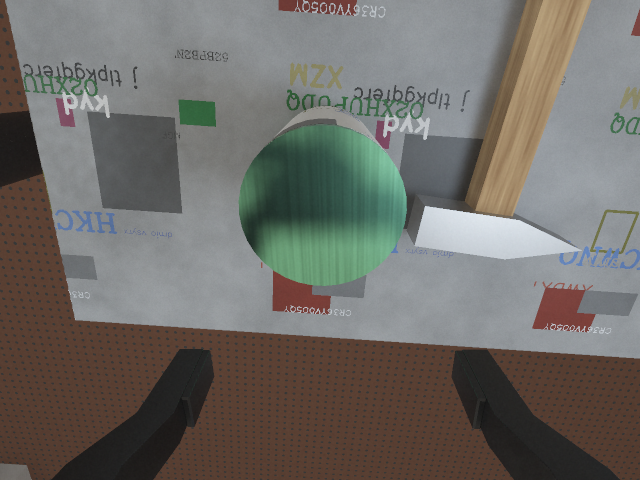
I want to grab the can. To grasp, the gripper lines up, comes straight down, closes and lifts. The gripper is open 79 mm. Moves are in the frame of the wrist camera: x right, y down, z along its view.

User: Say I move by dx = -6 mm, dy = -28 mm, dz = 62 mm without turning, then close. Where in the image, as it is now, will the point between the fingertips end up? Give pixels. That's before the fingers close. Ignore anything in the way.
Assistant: (315, 265)

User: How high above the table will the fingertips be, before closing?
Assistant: 96 mm

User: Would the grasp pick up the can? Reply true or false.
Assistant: false

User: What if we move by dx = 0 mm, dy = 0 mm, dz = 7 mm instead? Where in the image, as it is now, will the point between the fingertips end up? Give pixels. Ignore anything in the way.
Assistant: (331, 356)

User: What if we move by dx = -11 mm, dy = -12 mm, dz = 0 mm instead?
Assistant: (297, 325)

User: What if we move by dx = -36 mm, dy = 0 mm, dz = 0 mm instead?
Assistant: (221, 363)

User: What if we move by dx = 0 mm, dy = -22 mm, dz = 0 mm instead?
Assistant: (331, 297)
